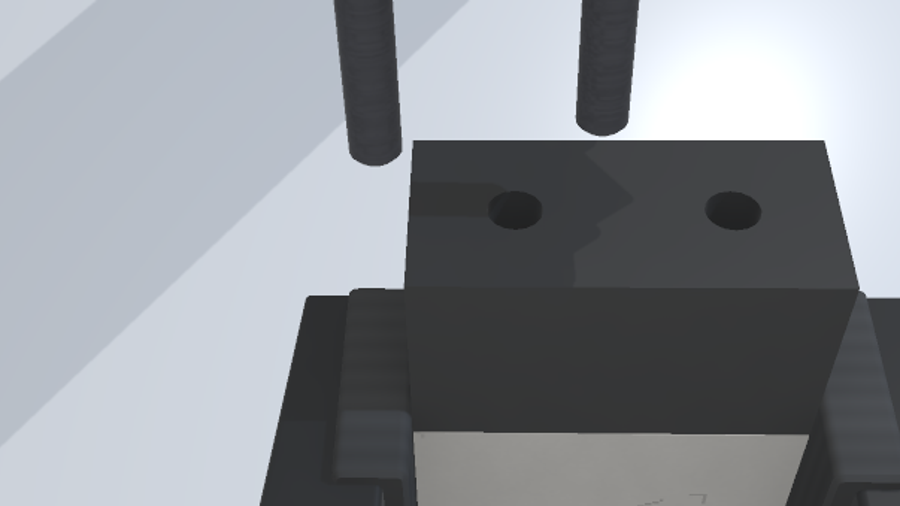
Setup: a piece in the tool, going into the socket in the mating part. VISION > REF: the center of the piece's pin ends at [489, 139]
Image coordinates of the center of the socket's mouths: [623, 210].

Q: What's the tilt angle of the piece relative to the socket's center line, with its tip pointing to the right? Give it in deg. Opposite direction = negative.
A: 1

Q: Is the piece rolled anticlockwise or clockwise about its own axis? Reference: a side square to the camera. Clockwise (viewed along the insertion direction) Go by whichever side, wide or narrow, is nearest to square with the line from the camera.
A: anticlockwise

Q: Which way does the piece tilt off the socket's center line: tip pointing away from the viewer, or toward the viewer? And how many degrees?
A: toward, 5°

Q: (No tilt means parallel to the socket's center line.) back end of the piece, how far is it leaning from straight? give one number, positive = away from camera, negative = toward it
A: +5°

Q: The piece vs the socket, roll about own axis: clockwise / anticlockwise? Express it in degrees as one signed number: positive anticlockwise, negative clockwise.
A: 12

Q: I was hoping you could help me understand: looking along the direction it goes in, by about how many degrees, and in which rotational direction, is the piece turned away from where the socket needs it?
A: 12° counterclockwise
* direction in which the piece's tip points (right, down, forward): [0.03, 0.67, 0.74]
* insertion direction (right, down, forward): [0.02, 0.61, 0.79]
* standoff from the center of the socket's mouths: 8.0 mm
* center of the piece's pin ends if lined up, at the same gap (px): [632, 138]
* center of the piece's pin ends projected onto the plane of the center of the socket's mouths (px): [489, 211]
